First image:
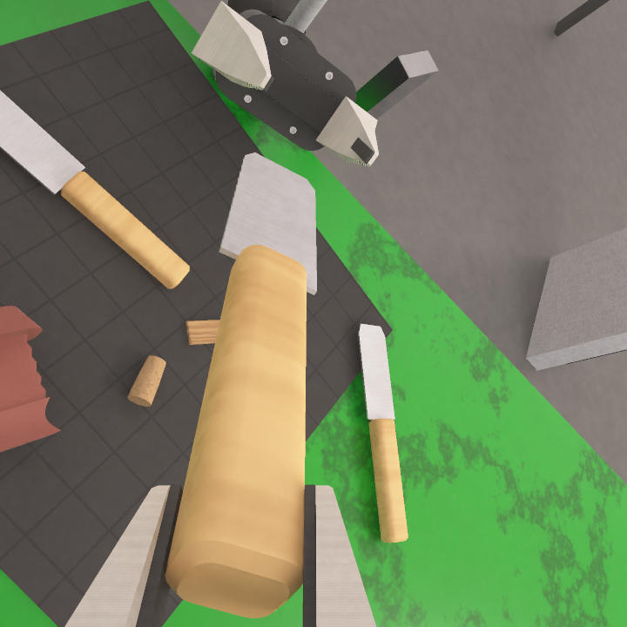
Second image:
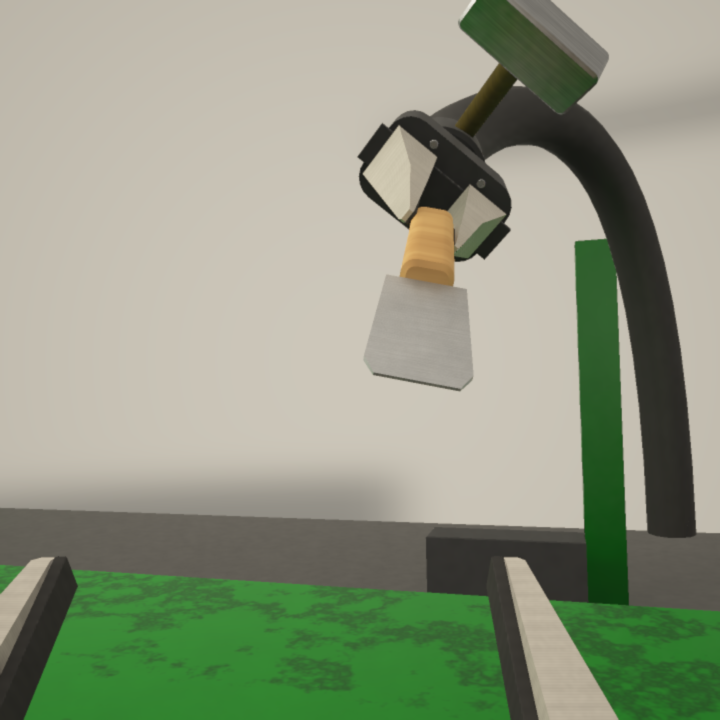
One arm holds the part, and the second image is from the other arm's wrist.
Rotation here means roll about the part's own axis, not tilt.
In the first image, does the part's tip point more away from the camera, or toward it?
away
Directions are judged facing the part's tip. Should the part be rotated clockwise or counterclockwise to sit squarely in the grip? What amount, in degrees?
clockwise, 29 degrees
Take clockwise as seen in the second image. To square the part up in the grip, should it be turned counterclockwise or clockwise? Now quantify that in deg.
clockwise, 29 degrees
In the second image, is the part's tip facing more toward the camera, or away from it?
toward
